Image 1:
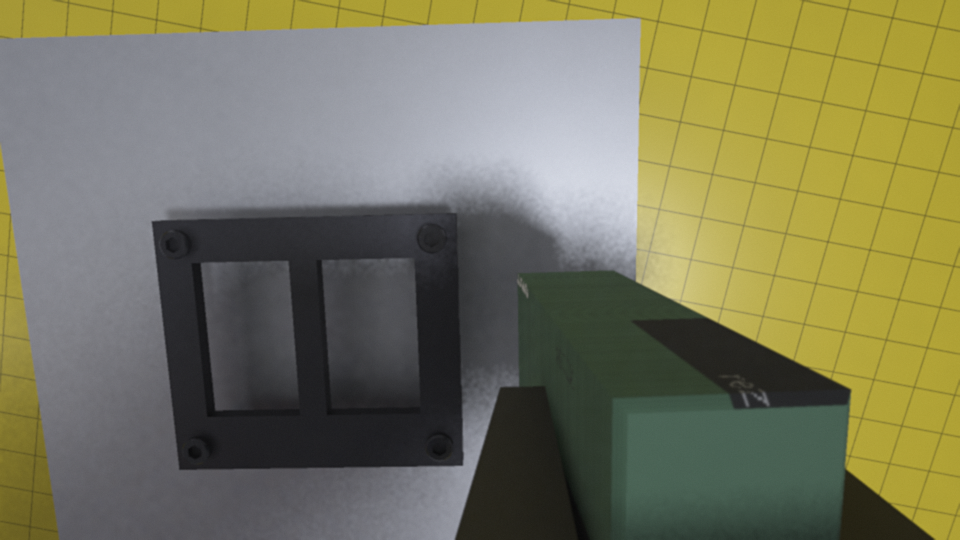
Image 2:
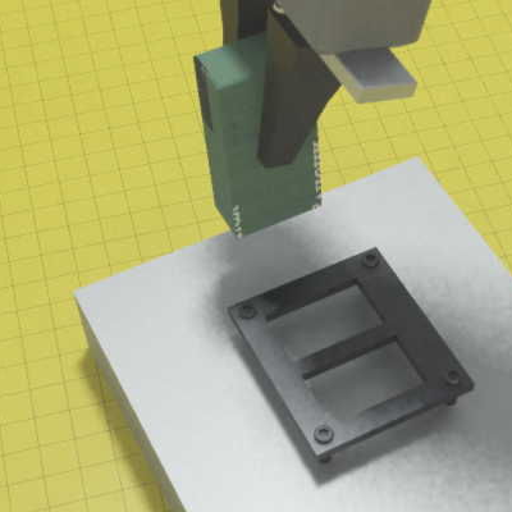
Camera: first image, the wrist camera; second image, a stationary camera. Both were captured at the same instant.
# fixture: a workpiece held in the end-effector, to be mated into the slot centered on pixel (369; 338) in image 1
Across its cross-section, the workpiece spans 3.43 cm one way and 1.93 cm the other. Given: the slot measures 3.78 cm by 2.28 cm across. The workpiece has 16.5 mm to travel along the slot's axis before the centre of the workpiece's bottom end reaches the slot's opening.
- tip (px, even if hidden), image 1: [564, 353]
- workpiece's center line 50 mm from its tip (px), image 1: [648, 476]
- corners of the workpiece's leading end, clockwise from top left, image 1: [521, 276], [607, 274], [605, 426], [523, 429]
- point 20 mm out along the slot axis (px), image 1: [348, 364]
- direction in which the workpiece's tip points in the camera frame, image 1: [-0.04, -0.15, 0.99]
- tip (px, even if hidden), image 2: [268, 207]
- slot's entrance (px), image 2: [325, 318]
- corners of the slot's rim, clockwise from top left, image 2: [264, 316], [356, 277], [387, 321], [292, 361]
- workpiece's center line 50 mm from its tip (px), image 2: [257, 101]
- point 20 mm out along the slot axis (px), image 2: [324, 283]
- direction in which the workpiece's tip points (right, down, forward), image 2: [0.02, 0.63, 0.78]
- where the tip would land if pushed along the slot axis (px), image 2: [270, 237]
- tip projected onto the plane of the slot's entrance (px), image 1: [555, 333]

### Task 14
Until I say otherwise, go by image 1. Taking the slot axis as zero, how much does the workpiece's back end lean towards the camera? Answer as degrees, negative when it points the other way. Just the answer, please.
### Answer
+0.6

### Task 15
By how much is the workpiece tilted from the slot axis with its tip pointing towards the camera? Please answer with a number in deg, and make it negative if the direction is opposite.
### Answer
-0.6

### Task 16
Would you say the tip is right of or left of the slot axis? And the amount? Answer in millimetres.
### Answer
right, 42.9 mm

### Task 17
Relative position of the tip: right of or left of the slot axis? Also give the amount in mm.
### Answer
right, 42.9 mm

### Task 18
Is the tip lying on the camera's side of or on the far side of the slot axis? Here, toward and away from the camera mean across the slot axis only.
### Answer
camera's side

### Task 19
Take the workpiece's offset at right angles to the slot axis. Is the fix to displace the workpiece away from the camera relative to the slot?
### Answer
Yes

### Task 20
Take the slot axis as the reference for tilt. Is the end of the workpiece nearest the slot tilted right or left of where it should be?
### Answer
left

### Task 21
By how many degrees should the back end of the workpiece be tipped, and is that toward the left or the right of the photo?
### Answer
3.2°, toward the left.

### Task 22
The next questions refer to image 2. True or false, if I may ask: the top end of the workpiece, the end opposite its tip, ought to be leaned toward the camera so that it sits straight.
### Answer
True

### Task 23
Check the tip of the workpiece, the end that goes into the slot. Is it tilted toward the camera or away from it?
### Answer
Toward the camera
